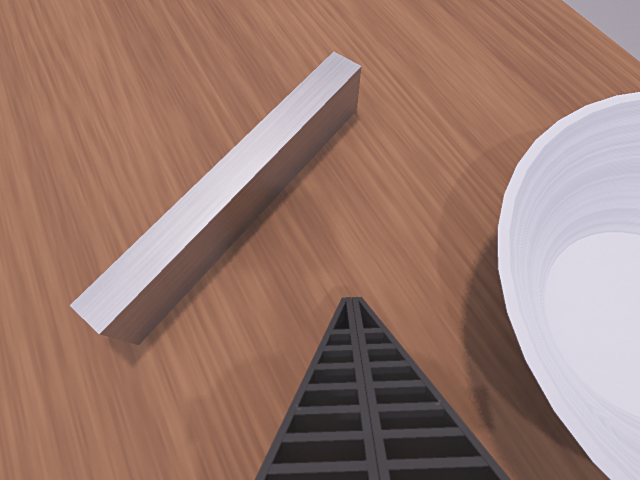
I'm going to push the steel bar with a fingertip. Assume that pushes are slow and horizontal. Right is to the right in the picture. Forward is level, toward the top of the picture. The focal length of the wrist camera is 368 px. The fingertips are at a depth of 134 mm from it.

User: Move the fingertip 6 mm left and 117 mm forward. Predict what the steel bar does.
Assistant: It slides, and turns counterclockwise by about 10° (seen from above).

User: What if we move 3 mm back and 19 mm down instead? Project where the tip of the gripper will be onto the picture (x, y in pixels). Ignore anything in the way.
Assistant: (349, 330)

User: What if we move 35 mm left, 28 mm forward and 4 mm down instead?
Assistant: (261, 245)

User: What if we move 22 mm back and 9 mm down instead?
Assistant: (352, 377)
